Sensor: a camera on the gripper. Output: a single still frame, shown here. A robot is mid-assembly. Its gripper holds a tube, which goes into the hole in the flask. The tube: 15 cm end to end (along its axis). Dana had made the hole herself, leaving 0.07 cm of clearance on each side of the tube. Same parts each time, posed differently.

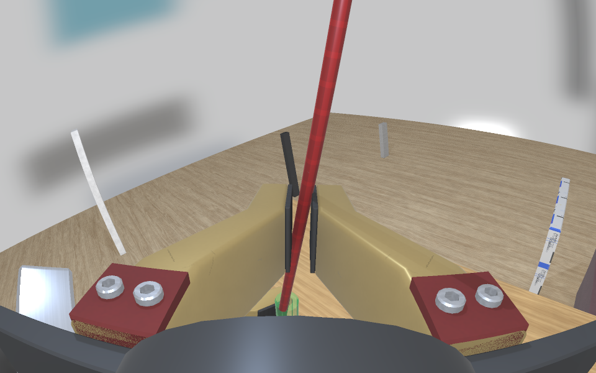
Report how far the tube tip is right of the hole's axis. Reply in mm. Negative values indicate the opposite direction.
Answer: -2.0
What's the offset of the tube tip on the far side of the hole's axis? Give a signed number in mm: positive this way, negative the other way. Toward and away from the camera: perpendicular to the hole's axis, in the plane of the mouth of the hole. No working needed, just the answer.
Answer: -4.4

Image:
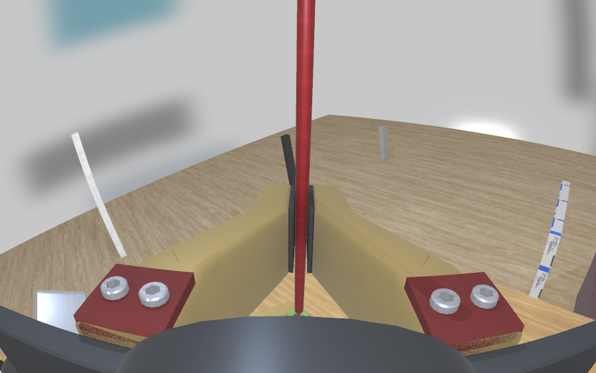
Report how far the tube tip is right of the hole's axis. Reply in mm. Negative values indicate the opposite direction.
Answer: 0.2
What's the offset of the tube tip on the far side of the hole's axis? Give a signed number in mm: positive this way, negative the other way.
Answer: -0.3

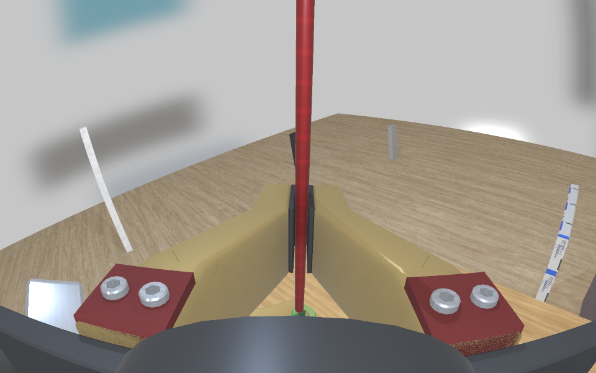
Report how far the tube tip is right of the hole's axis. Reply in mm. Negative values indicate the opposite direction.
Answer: -2.3
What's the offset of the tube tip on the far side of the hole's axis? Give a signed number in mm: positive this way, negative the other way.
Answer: 2.8

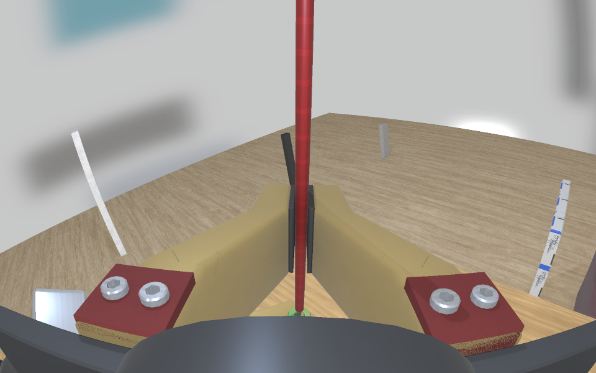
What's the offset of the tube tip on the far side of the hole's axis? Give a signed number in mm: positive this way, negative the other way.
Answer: 0.5

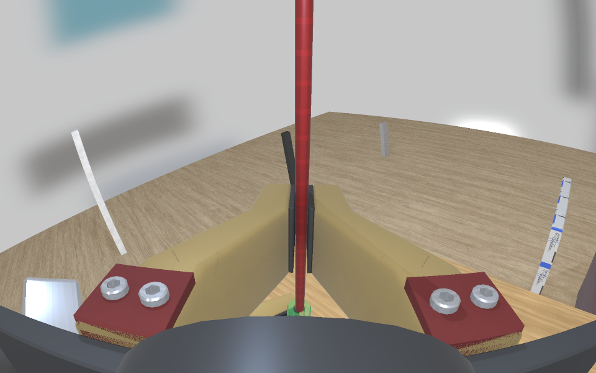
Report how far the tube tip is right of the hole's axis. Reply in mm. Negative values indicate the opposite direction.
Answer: 0.4
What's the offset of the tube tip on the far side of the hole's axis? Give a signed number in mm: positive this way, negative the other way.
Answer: 0.1

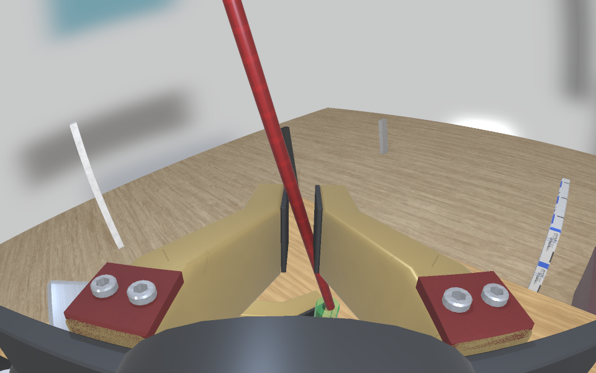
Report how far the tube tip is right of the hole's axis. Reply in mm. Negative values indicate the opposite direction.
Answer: 1.5
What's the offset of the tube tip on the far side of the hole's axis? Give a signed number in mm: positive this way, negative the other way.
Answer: -0.7

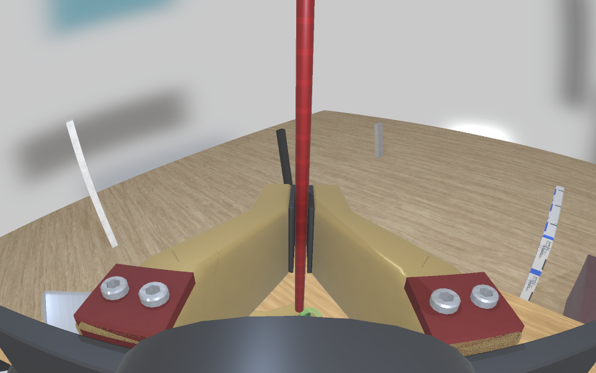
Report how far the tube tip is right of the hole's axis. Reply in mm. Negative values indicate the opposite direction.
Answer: -6.3

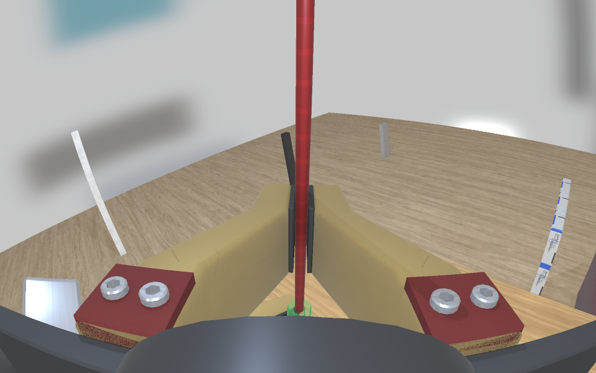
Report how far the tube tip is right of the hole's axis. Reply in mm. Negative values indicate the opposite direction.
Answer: 0.0
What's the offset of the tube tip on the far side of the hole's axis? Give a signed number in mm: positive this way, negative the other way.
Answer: 0.0
